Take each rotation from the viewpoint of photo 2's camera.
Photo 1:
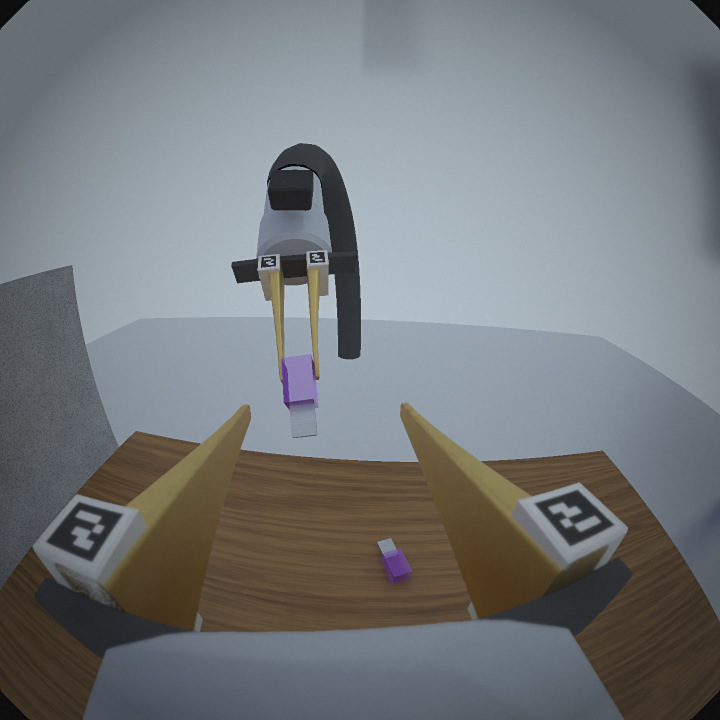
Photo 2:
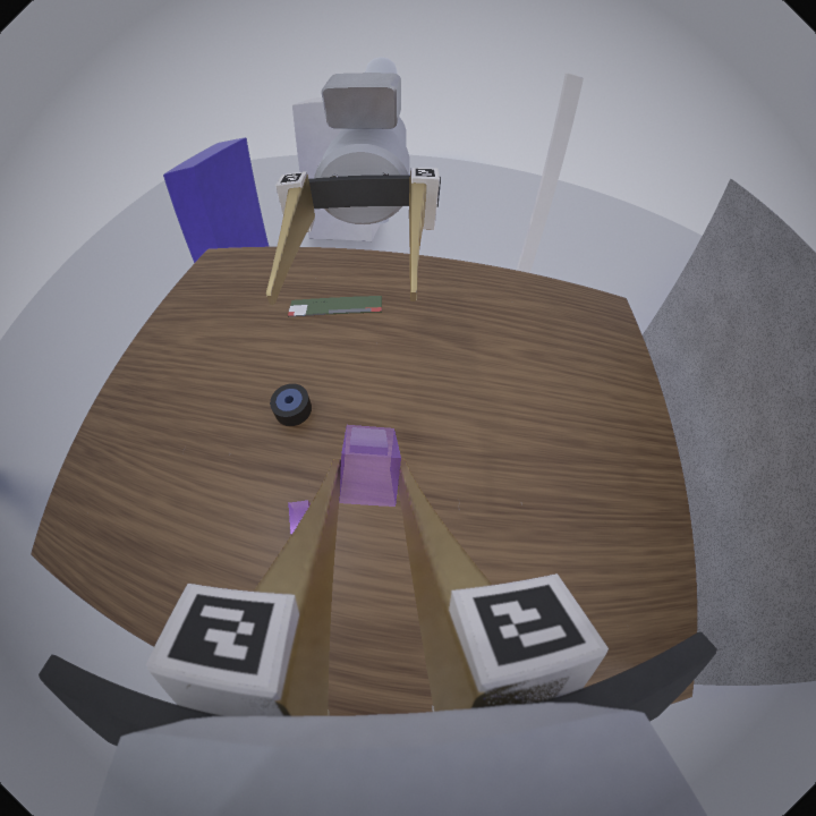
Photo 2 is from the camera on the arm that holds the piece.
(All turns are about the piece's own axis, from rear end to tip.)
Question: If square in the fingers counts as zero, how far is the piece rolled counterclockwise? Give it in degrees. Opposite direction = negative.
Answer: -5
